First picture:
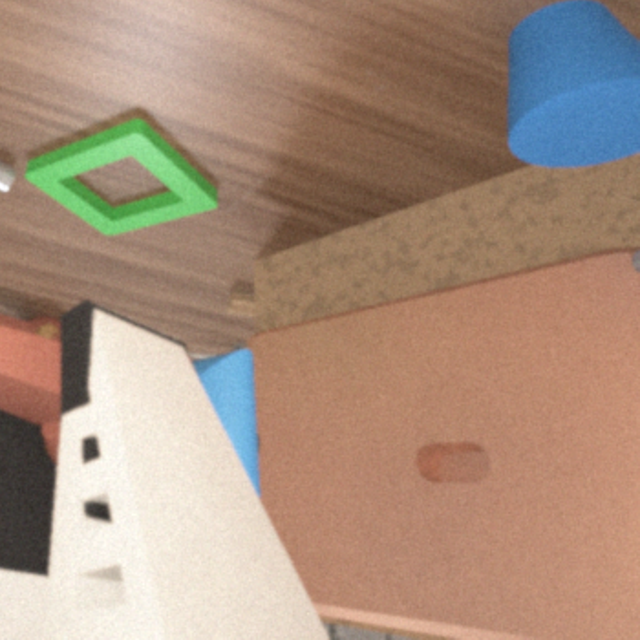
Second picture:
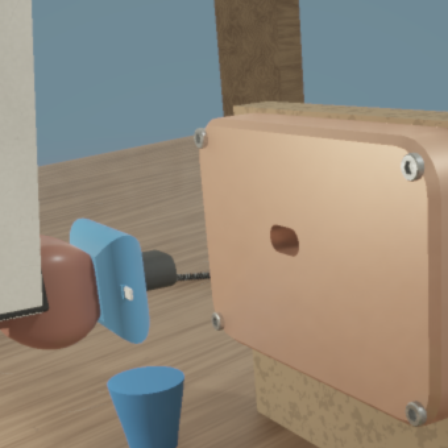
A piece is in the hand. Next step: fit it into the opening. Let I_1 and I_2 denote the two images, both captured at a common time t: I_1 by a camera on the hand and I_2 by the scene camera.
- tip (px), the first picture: (230, 444)
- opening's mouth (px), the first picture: (451, 462)
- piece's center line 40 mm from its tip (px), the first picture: (61, 387)
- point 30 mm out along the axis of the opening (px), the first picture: (358, 426)
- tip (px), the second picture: (165, 267)
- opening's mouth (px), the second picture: (284, 240)
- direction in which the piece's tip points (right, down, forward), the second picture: [0.90, -0.22, 0.37]
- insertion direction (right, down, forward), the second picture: [0.87, -0.25, 0.43]
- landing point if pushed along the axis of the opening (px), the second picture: (323, 233)
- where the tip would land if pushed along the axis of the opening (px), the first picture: (367, 488)

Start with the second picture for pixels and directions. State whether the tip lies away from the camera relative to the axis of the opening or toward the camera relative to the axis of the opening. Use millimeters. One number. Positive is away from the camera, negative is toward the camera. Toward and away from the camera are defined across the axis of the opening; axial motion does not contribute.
-18.7

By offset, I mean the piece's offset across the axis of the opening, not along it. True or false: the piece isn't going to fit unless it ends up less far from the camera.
False

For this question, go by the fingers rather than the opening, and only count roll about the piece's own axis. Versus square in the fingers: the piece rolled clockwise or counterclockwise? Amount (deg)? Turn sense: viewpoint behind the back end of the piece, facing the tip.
clockwise, 11 deg

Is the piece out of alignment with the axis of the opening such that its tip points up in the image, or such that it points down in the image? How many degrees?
down, 1 deg

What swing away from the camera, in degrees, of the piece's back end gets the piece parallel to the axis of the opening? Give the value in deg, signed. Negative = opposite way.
-3

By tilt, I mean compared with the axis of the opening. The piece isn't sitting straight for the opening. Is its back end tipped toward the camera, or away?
Away
